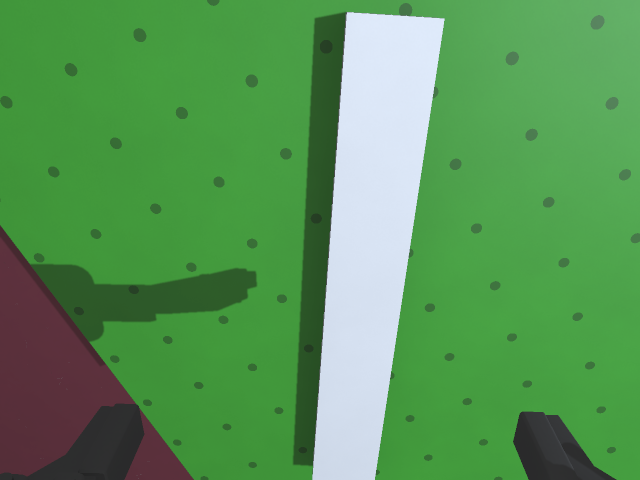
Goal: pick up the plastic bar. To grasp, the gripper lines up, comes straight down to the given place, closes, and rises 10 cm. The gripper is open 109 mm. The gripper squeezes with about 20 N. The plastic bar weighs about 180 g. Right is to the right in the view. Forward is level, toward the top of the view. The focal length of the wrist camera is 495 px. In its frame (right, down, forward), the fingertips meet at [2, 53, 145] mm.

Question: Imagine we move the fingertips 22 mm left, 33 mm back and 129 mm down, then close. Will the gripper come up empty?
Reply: Yes

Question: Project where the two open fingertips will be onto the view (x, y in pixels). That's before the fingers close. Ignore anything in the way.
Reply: [193, 288] and [388, 291]
